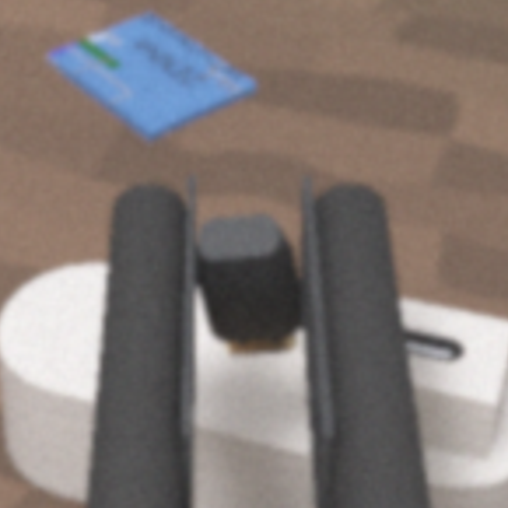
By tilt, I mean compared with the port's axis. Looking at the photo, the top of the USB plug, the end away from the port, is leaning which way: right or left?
left

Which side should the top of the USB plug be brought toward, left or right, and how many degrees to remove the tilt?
Right, 4.4°

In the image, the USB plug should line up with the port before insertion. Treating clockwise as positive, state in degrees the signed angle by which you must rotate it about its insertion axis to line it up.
+18.1°

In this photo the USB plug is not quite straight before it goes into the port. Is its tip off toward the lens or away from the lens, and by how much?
Away from the lens, 21.6°

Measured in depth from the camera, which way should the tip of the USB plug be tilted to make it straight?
Toward the camera

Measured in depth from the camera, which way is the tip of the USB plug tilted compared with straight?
Away from the camera

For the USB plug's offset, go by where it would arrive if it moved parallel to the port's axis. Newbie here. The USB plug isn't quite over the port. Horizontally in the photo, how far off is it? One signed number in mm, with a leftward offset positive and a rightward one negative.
+19 mm

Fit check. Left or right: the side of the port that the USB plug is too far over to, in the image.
Left

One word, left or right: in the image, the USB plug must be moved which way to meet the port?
right

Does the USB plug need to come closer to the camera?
No.

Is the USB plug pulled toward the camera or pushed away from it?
pulled

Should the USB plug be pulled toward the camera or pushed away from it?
pushed
